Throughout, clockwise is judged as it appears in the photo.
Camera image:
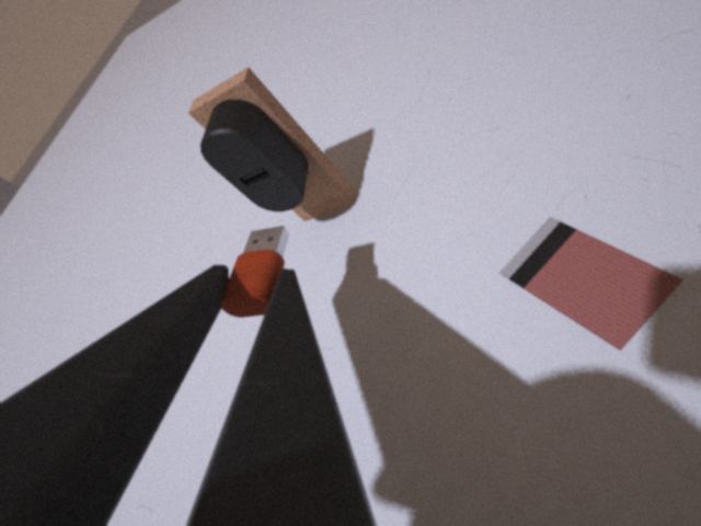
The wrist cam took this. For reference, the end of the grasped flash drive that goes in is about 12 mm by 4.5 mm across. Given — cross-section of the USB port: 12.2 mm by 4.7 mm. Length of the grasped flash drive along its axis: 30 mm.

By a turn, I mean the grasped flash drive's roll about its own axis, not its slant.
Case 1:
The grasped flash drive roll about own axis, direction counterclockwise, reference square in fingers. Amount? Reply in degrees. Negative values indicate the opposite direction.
22
